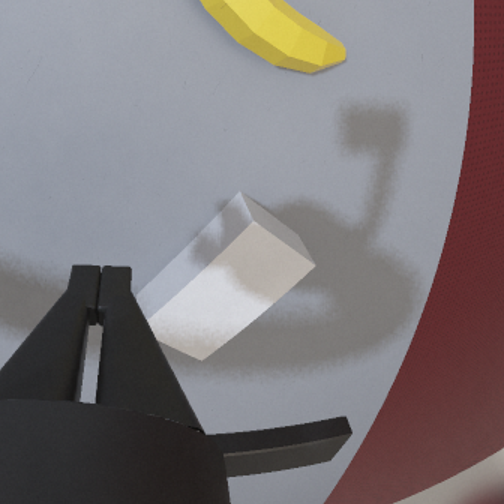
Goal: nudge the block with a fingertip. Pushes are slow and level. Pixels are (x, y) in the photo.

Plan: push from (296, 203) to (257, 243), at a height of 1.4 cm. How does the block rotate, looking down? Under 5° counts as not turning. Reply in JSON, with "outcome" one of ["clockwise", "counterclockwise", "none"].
{"outcome": "none"}
